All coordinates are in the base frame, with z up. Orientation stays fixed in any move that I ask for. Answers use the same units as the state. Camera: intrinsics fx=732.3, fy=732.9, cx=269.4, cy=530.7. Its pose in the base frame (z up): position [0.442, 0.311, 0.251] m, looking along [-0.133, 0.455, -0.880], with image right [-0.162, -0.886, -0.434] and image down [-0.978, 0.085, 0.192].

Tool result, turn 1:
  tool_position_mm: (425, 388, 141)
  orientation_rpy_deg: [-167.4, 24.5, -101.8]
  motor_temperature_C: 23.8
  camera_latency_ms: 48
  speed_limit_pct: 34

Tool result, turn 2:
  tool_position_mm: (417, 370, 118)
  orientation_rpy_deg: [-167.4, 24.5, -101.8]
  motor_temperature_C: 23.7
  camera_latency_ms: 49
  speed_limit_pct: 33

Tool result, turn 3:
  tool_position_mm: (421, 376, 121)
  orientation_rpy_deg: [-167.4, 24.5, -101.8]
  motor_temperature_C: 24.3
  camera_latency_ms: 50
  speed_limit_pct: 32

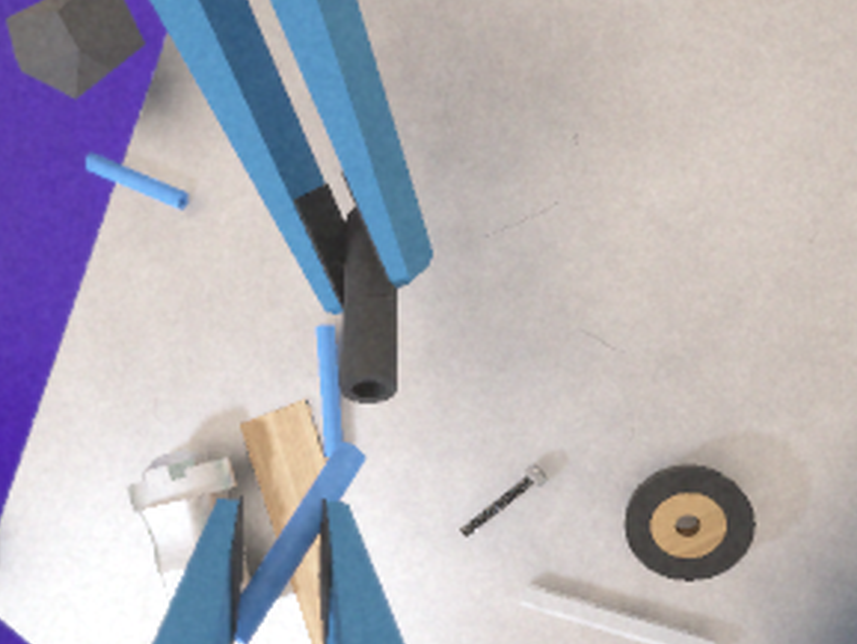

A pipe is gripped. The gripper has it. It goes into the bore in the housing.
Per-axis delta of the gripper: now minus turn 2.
(4, 6, 3)
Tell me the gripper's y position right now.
376
